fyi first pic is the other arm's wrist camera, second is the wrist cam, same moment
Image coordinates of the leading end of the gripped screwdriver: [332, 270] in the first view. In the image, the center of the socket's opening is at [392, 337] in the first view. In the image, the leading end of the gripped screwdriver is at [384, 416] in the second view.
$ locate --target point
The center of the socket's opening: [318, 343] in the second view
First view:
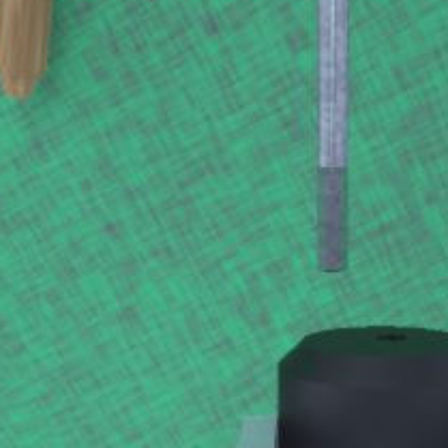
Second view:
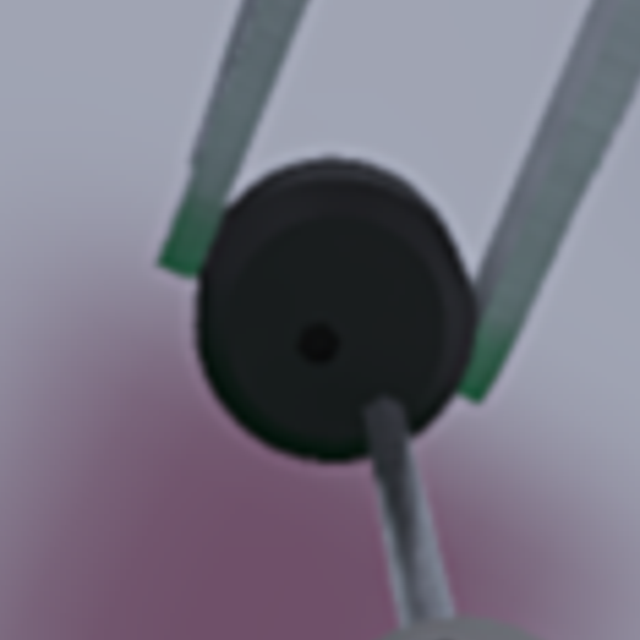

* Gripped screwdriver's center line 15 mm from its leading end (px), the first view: [333, 112]
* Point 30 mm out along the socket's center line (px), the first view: [399, 14]
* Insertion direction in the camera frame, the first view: [0.00, 0.95, 0.32]
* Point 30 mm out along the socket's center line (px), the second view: [327, 422]
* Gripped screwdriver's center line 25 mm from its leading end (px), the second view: [399, 491]
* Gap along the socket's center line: 6 mm
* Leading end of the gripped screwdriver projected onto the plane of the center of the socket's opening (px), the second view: [380, 400]
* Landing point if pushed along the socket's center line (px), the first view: [332, 334]
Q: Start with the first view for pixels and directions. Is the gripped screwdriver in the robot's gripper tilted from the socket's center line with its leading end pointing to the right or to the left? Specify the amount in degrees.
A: 0.0°
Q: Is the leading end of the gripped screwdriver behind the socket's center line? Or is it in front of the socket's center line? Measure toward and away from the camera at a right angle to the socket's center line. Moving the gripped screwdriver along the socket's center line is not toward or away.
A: Behind
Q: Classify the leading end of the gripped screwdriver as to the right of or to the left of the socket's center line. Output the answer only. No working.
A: Left
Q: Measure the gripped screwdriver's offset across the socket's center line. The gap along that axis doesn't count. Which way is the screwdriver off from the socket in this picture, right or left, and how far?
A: Left, 6 mm
